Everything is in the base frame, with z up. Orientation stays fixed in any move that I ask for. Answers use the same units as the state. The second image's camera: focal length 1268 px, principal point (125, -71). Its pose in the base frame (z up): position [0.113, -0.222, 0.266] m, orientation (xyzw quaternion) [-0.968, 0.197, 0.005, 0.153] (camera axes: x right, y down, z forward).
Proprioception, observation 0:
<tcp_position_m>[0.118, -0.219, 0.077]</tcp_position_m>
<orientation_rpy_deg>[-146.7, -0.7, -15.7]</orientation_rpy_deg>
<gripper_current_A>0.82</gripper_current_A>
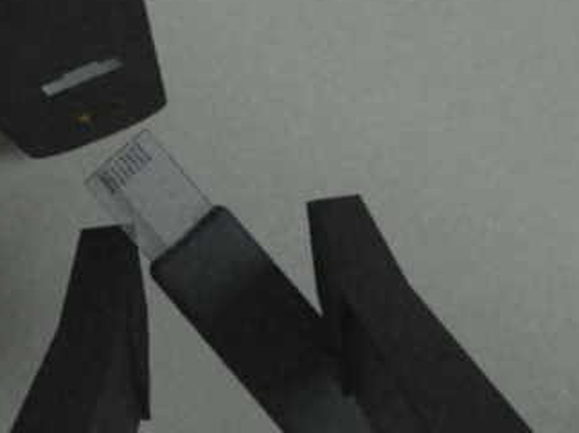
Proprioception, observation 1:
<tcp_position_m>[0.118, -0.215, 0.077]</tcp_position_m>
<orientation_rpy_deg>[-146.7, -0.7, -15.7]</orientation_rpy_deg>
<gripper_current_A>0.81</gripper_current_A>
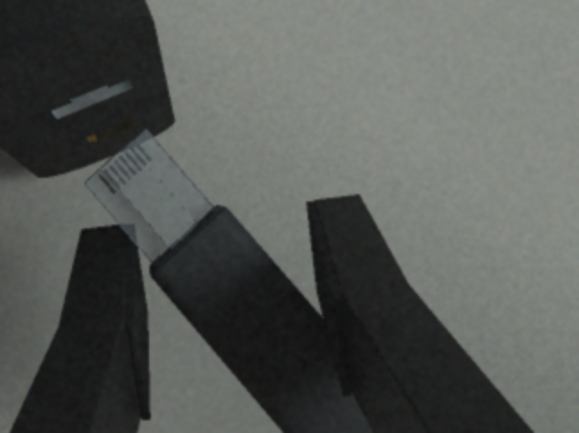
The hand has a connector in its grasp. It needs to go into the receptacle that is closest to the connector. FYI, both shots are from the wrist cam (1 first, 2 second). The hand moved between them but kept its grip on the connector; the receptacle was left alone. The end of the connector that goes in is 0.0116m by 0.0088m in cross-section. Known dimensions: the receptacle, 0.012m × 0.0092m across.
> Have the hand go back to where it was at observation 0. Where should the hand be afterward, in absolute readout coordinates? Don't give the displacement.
[0.118, -0.219, 0.077]

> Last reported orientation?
[-146.7, -0.7, -15.7]
